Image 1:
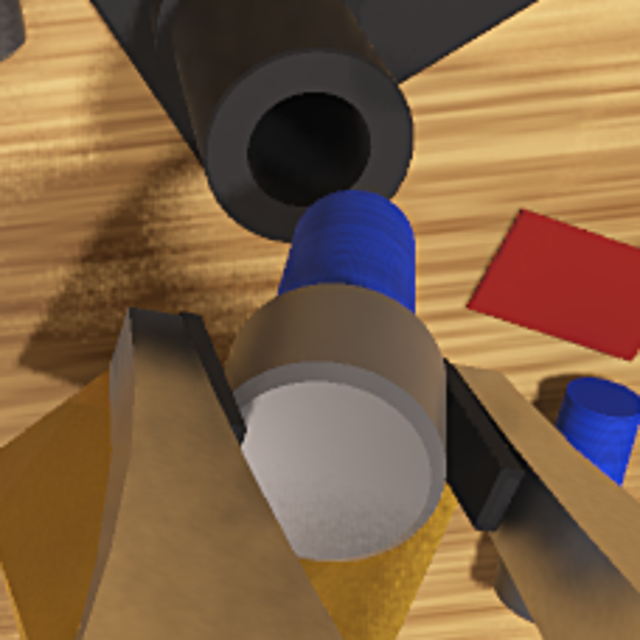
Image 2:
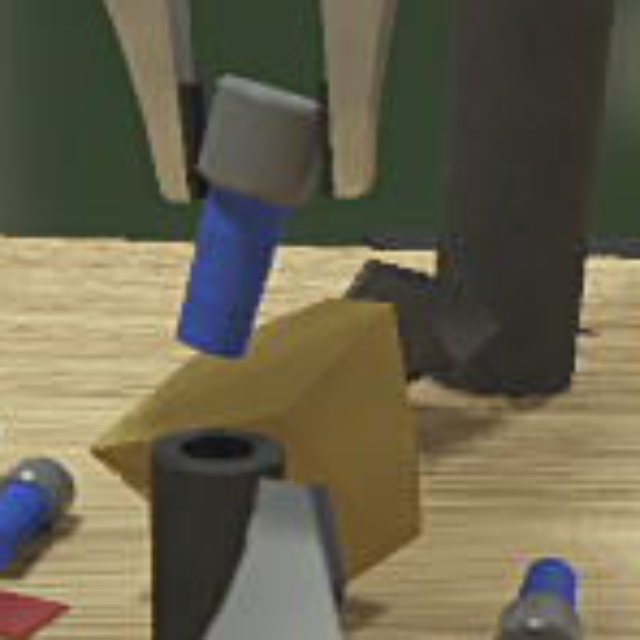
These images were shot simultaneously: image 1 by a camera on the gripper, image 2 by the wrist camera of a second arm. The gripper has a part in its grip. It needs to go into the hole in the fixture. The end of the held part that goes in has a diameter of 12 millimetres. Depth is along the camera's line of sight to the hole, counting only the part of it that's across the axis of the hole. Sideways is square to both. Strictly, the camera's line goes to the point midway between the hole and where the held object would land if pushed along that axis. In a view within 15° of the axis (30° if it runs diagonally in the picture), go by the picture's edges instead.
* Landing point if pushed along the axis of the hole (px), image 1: (324, 178)
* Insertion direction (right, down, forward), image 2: [-0.05, 0.93, 0.37]
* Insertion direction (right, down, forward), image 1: [-0.02, -0.49, 0.87]
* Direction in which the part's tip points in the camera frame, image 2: [-0.30, 0.88, 0.37]

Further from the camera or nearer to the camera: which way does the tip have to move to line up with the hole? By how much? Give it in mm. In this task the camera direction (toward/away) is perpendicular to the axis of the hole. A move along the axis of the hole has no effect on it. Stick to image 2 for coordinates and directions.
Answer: Nearer, 3.3 mm
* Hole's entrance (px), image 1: (309, 150)
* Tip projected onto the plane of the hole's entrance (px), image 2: (209, 441)
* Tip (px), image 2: (209, 344)

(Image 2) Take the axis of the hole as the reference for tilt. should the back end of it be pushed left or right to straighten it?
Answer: left

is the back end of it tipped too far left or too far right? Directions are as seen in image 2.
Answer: right

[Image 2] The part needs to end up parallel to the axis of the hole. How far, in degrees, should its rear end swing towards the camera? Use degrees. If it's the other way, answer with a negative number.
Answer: -2.6

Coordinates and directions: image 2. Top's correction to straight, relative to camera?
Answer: 2.6° away from the camera.
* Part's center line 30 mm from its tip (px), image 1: (330, 410)

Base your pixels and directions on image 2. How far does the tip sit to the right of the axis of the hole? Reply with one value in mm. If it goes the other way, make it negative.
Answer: -1.4

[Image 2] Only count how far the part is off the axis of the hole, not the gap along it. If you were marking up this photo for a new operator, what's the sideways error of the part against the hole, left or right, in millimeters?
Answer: Left, 1.4 mm
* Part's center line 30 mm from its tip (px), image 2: (261, 151)
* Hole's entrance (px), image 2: (218, 448)
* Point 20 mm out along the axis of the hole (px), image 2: (219, 322)
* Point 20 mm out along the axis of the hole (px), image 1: (346, 235)
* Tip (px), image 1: (353, 245)
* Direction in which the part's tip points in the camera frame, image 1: [0.23, -0.47, 0.86]
